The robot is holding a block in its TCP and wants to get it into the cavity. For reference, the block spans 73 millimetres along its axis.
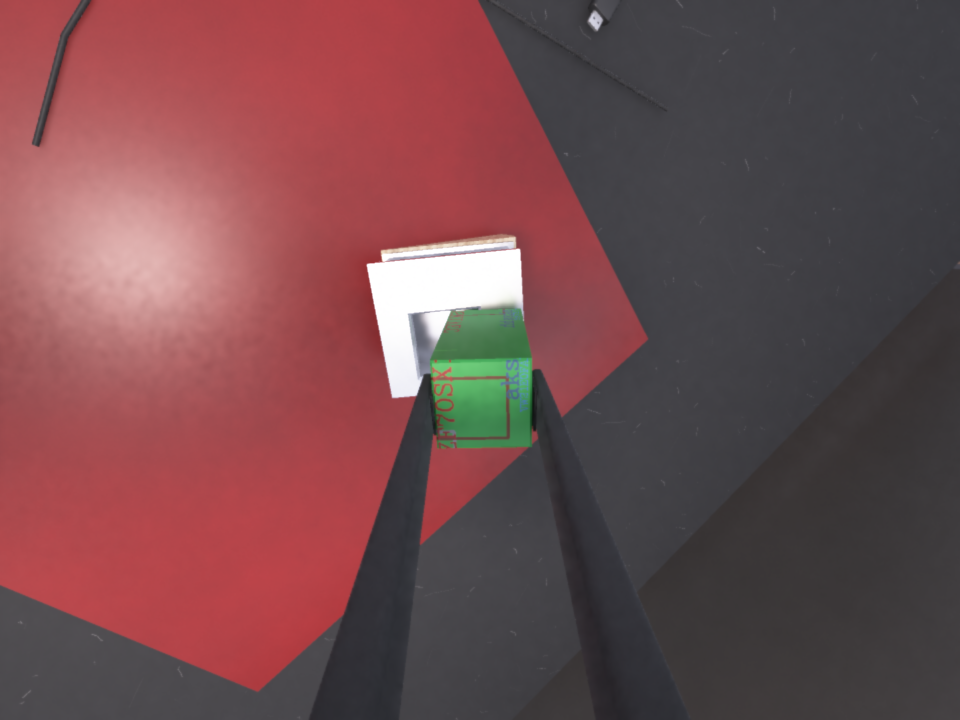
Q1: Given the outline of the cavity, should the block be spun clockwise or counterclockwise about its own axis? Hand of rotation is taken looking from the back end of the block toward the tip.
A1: Counterclockwise
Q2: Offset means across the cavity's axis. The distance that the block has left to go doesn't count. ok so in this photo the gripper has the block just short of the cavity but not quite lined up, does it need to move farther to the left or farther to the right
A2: farther to the left
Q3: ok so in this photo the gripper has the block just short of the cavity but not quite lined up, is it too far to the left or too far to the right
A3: too far to the right
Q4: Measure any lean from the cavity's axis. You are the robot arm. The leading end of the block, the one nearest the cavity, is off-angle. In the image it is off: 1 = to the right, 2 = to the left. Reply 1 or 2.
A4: 1
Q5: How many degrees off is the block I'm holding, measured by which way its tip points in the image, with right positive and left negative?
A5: 3°
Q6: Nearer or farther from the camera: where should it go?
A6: farther
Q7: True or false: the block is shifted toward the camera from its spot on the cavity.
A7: True
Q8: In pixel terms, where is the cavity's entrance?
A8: (448, 344)
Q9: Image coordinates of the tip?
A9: (486, 342)
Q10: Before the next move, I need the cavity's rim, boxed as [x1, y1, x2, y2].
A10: [410, 308, 484, 377]
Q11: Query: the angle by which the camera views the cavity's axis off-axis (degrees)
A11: 19°
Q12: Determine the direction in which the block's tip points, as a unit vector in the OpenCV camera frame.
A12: [0.04, -0.35, 0.94]
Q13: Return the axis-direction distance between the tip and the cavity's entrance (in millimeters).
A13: 9 mm
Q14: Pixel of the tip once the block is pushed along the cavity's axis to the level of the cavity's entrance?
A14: (486, 337)
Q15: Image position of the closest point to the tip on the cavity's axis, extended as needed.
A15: (447, 349)
